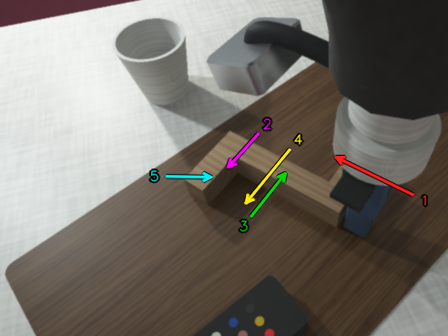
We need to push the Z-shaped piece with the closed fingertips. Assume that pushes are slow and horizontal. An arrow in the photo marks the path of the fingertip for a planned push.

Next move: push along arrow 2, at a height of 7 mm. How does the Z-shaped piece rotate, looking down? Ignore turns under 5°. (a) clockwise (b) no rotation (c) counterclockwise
c
